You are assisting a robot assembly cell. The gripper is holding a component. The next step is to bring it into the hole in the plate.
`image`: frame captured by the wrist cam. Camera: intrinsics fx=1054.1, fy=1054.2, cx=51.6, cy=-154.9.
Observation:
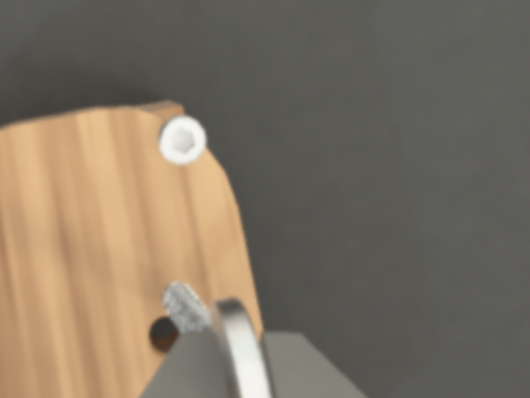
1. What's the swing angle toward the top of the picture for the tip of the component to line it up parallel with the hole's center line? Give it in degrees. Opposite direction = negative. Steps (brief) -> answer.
Tip at [177, 297]
30 mm back along its center line: [225, 364]
If it were straight, that would be at [218, 370]
The difference has a component of 6.3 px toward the top of the picture
At about 11.18 px/mm, that's 6.3 / 11.18 = 0.6 mm
Its back end leans asin(0.6 / 30) = 1° that way, so its tip points toward the bottom of the picture
Answer: 1

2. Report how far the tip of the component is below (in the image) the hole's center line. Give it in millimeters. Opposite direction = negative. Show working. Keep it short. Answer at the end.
Tip at [177, 297], hole at [167, 335]
Gap along the axis ≈ 2.4 mm
Pushed straight in, it lands at [175, 293]
Its miss has a component of 42.1 px toward the top of the picture
Scale that way ≈ 8.47 px/mm
Offset = 42.1 / 8.47 = 5.0 mm
Answer: -5.0

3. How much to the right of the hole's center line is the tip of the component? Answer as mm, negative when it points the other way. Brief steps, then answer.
Tip at [177, 297], hole at [167, 335]
Gap along the axis ≈ 2.4 mm
Pushed straight in, it lands at [175, 293]
Its miss has a component of 8.9 px to the right
Scale that way ≈ 7.93 px/mm
Offset = 8.9 / 7.93 = 1.1 mm
Answer: 1.1

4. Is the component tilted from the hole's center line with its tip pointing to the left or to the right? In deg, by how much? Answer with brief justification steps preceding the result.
Tip at [177, 297]
30 mm back along its center line: [225, 364]
If it were straight, that would be at [218, 370]
The difference has a component of 7.9 px to the right
At about 10.37 px/mm, that's 7.9 / 10.37 = 0.8 mm
Its back end leans asin(0.8 / 30) = 2° that way, so its tip points to the left
Answer: 2° left
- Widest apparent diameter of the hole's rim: 38 px
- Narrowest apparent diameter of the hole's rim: 35 px
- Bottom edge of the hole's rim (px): [167, 354]
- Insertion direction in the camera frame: [-0.01, 0.19, 0.98]
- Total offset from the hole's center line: 5.1 mm
